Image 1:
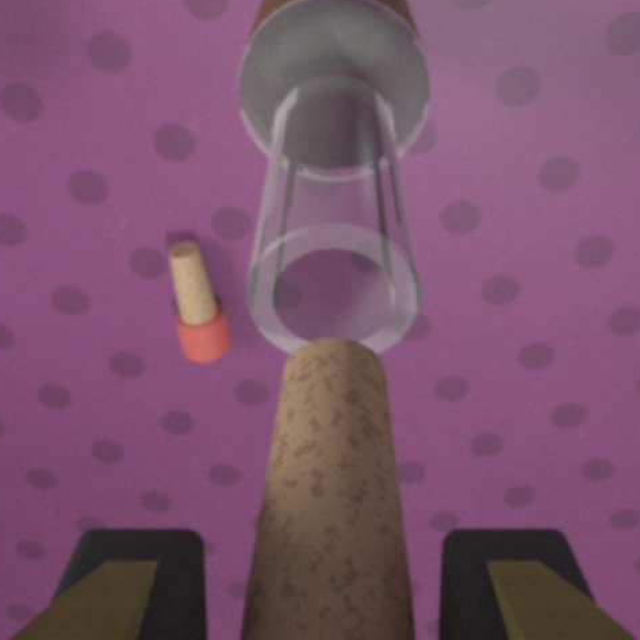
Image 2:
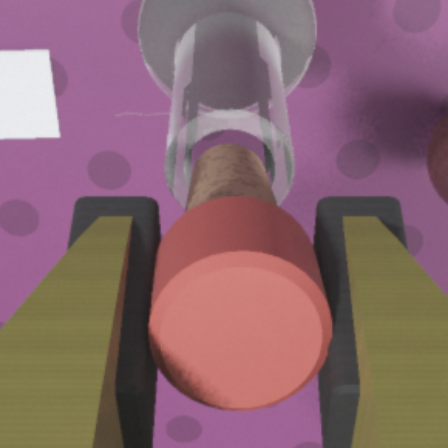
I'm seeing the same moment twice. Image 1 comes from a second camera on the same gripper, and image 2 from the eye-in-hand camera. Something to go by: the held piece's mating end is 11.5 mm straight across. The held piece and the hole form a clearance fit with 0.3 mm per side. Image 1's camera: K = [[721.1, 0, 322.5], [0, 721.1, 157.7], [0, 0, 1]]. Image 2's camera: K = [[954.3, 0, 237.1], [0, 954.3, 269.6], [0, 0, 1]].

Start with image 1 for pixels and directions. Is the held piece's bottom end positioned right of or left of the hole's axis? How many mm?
Right, 0.1 mm
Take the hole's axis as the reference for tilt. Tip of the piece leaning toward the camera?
Yes
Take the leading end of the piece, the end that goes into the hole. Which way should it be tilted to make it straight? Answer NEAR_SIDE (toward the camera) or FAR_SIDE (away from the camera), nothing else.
FAR_SIDE
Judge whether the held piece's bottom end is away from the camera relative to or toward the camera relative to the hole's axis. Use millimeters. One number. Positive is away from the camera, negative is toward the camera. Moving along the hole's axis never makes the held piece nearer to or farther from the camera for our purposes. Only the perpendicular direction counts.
+2.6
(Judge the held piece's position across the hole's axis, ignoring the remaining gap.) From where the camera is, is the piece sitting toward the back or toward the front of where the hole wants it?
back
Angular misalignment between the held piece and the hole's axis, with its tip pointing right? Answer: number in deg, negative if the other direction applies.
+1
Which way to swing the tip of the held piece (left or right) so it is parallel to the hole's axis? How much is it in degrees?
Left, 1°
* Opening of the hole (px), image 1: (333, 299)
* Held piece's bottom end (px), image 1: (334, 372)
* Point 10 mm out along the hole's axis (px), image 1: (333, 372)
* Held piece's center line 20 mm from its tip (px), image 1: (328, 608)
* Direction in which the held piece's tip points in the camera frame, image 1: [0.04, -0.56, 0.83]
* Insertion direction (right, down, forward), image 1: [0.01, -0.45, 0.89]
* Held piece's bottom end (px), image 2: (228, 179)
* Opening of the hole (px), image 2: (229, 171)
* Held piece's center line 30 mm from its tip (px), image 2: (237, 288)
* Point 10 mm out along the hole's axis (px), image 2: (230, 208)
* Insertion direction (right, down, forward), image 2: [-0.01, -0.54, 0.84]
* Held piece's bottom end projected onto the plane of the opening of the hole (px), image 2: (228, 153)
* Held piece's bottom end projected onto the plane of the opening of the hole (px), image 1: (334, 320)
